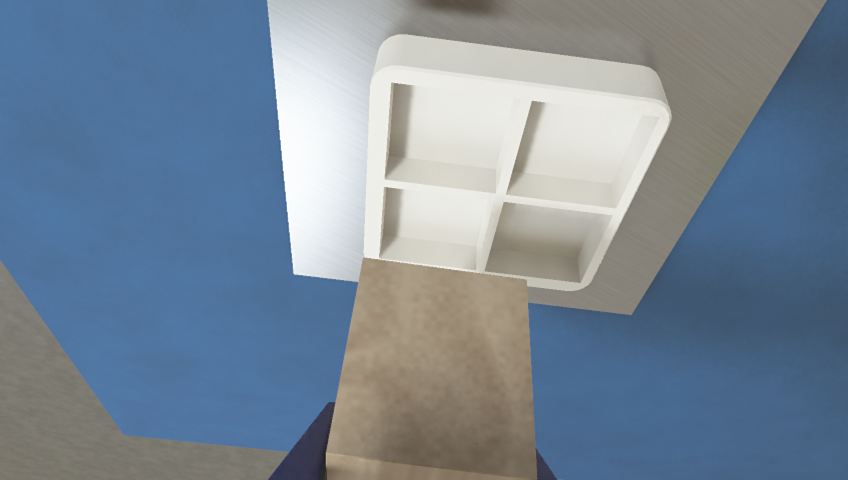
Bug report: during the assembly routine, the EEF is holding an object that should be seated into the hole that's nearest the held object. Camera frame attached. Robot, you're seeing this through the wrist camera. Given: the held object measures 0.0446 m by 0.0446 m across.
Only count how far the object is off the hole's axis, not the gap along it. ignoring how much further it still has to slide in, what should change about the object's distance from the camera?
make it closer
